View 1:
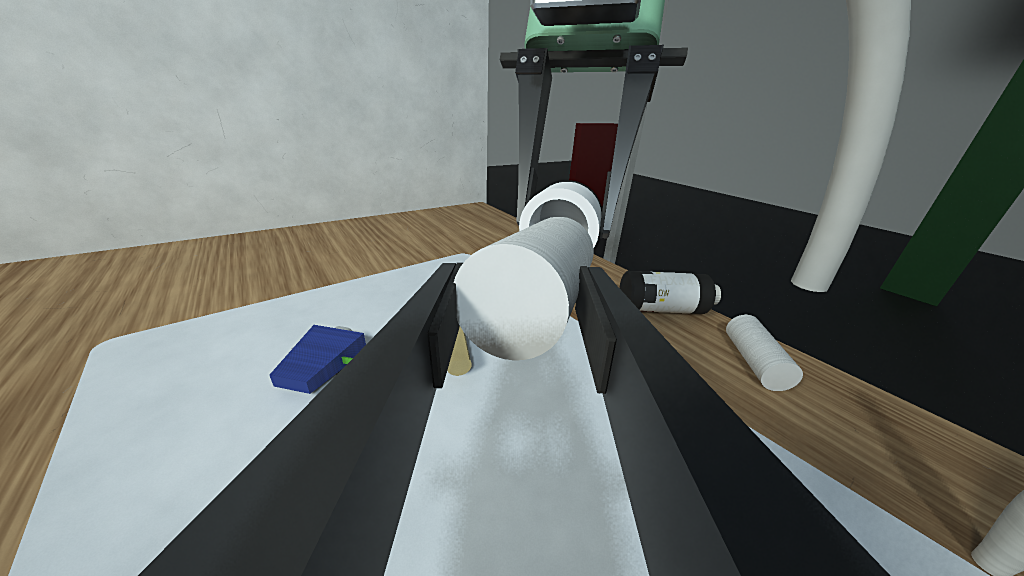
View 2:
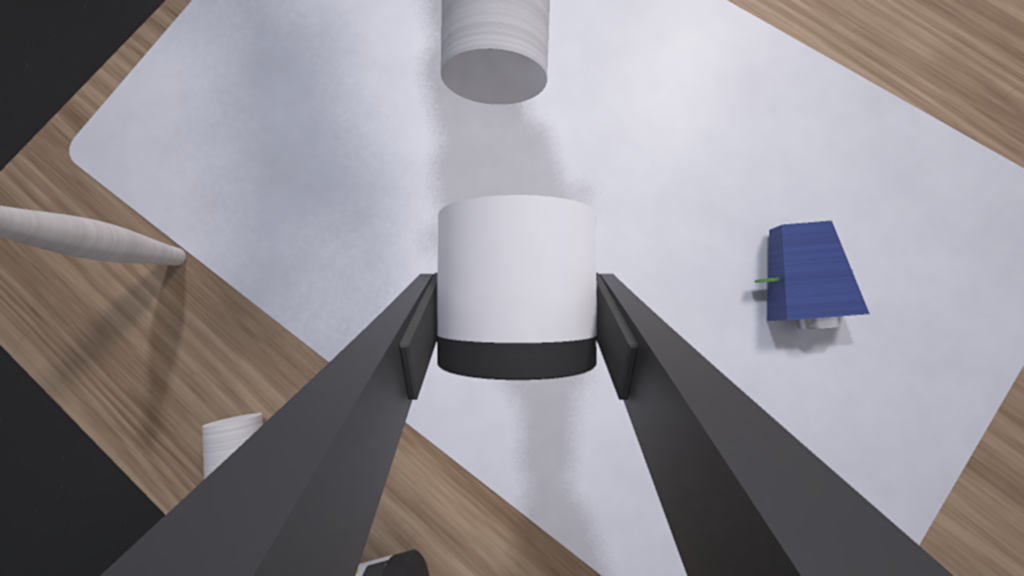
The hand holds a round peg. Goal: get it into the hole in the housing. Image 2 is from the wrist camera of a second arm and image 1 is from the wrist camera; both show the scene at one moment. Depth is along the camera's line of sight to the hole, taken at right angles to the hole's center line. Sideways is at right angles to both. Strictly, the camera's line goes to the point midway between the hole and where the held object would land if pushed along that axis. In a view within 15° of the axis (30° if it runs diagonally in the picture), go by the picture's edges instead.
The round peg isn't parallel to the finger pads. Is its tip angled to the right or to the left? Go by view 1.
Right
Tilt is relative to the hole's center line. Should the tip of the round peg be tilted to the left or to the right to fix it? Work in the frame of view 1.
The tip should be tilted to the left.
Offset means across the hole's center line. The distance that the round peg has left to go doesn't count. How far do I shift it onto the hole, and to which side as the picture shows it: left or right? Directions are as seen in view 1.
6.0 mm to the left
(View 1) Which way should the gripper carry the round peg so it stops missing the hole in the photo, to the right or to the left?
It should carry it to the left.
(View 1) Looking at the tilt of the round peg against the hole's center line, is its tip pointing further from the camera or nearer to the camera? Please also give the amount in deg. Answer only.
5° further
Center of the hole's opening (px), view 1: (557, 229)
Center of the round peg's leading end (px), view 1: (558, 251)
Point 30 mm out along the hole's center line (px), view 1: (548, 243)
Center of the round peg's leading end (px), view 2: (494, 80)
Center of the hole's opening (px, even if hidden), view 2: (516, 217)
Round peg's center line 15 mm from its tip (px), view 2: (495, 27)
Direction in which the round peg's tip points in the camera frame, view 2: [-0.03, 1.00, 0.07]
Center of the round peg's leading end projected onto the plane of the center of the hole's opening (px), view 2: (494, 218)
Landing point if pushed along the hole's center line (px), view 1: (569, 230)
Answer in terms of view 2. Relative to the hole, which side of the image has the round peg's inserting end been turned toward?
Left
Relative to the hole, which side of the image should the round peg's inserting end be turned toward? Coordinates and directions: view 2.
Right
